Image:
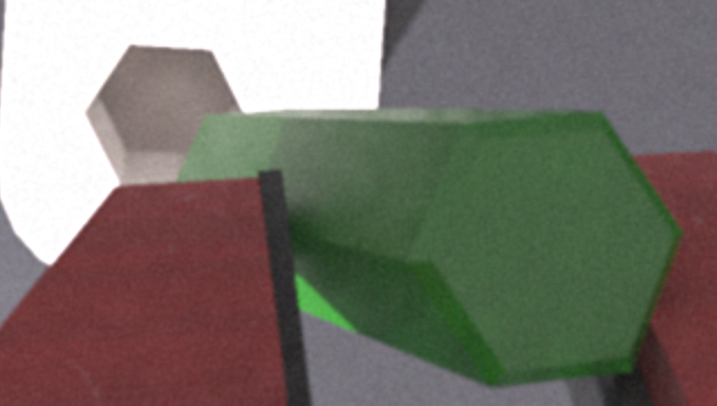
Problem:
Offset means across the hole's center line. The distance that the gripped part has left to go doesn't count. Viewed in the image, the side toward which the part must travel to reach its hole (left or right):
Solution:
Left
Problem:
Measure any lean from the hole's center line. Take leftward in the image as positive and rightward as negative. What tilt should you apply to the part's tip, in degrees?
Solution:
-13°
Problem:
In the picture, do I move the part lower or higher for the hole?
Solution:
Move it higher in the picture.
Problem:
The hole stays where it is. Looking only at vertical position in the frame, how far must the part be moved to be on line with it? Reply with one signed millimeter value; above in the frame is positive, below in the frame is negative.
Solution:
+2 mm
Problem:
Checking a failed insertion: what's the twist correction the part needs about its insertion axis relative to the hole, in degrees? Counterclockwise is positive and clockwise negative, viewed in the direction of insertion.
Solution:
-7°
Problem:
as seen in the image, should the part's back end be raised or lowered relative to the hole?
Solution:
it should be lowered.
